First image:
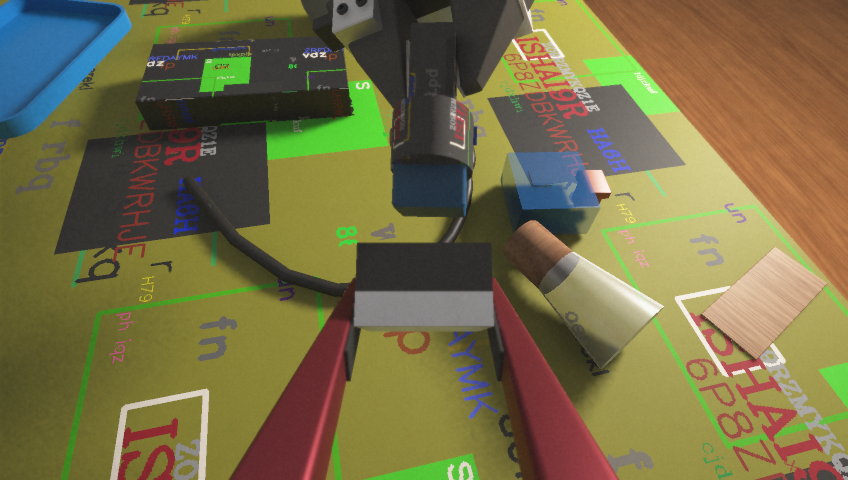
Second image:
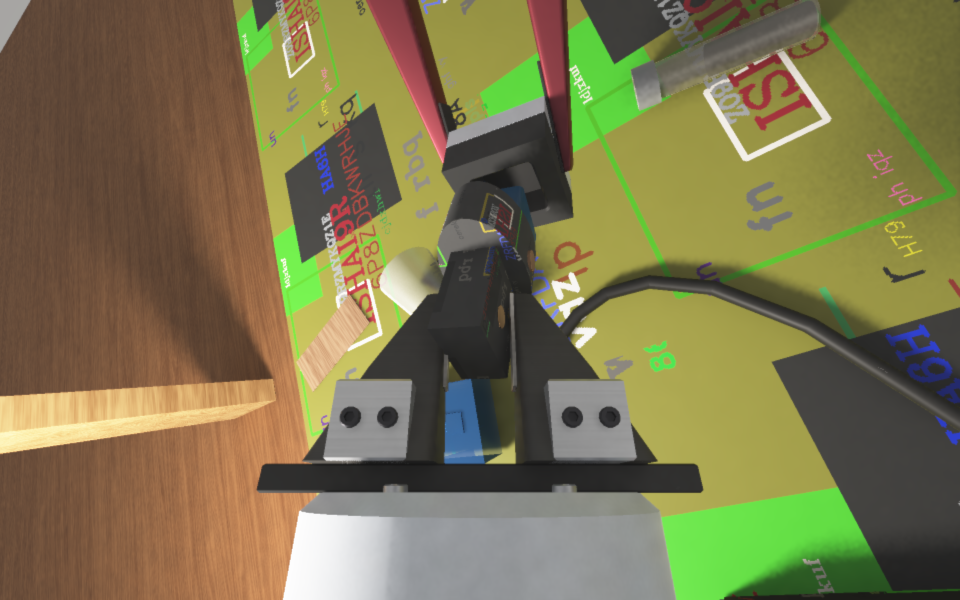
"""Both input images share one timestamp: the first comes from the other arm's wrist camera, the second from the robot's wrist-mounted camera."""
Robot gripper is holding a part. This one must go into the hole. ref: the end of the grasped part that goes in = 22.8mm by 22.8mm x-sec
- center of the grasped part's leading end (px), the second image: (499, 216)
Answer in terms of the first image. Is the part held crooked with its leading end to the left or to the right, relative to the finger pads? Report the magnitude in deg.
9.4 degrees left
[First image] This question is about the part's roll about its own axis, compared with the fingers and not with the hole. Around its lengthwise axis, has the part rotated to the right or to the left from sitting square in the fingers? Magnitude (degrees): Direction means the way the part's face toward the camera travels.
18.2 degrees right
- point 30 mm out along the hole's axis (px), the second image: (507, 257)
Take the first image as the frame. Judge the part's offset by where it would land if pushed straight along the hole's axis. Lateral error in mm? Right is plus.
2.3 mm
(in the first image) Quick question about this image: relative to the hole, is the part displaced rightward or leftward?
It's displaced rightward.
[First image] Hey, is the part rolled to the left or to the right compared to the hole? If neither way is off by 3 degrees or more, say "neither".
left
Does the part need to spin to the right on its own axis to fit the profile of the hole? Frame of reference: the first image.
yes
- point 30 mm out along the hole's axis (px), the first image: (423, 170)
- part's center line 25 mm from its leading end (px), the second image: (488, 265)
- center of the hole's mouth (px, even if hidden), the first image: (423, 255)
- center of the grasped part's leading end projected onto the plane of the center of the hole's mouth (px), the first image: (431, 253)
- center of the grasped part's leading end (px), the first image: (430, 212)
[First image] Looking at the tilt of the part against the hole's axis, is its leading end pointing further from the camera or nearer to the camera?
further
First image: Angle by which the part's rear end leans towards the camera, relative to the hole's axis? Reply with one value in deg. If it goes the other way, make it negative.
+8.2
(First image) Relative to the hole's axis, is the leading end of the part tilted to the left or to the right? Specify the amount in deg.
1.9 degrees left
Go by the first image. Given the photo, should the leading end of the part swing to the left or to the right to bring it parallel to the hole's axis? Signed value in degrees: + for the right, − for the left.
+1.9
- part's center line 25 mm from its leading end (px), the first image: (433, 138)
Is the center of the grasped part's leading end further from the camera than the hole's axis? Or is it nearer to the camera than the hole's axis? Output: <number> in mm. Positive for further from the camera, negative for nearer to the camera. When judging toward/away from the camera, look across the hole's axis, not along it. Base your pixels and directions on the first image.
-4.0
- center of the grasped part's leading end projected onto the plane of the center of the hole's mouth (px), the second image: (501, 189)
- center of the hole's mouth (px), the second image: (510, 196)
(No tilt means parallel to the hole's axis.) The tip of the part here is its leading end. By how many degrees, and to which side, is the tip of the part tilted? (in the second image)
5.0° to the right
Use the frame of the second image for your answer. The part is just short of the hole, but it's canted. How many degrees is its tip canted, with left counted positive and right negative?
-5.0°
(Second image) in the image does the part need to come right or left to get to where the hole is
right
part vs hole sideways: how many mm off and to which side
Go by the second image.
3.7 mm, left
